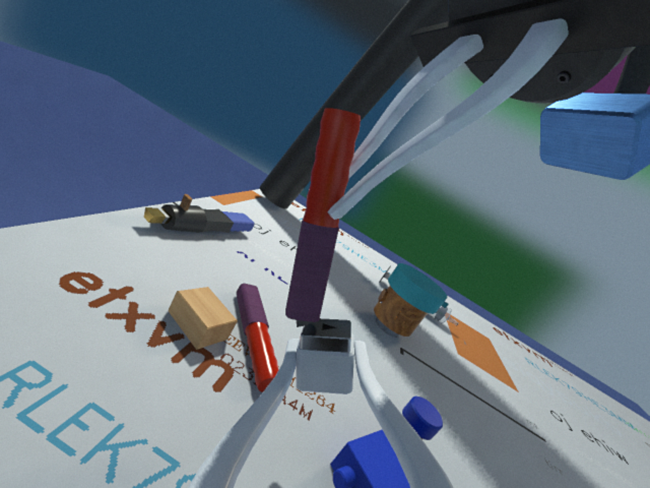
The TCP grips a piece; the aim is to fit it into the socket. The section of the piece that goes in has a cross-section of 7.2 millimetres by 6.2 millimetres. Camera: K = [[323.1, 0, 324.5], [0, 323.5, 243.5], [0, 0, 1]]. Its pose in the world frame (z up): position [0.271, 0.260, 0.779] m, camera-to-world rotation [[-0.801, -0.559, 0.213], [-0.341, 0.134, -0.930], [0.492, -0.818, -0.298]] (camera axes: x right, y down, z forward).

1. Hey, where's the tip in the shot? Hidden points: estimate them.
(300, 324)

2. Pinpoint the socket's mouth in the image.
(327, 327)

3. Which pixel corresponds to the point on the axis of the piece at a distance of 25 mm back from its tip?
(311, 270)

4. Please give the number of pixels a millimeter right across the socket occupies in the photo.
2.3

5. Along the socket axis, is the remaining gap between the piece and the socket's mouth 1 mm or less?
Yes

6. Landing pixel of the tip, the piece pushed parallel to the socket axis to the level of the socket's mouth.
(300, 325)

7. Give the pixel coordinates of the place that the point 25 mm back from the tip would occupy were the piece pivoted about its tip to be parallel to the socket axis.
(301, 267)

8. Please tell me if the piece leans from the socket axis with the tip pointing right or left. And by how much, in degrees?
Left, 10°

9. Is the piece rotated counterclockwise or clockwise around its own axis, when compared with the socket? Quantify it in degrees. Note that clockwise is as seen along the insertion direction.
Can't tell exactly from this view: probably between 9° counterclockwise and 38° counterclockwise. A closer look or another angle would help.

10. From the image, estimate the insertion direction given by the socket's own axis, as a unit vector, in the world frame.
[-0.50, 0.00, -0.87]

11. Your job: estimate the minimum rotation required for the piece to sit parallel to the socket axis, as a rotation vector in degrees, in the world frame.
[2, 11, -1]

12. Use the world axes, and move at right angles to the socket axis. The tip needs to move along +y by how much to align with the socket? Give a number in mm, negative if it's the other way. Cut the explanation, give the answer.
-3

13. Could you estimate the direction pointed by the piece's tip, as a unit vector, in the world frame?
[-0.32, -0.03, -0.95]

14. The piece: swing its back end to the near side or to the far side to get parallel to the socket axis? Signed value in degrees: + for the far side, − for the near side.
6

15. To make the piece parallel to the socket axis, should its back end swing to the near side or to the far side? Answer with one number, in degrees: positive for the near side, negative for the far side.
-6
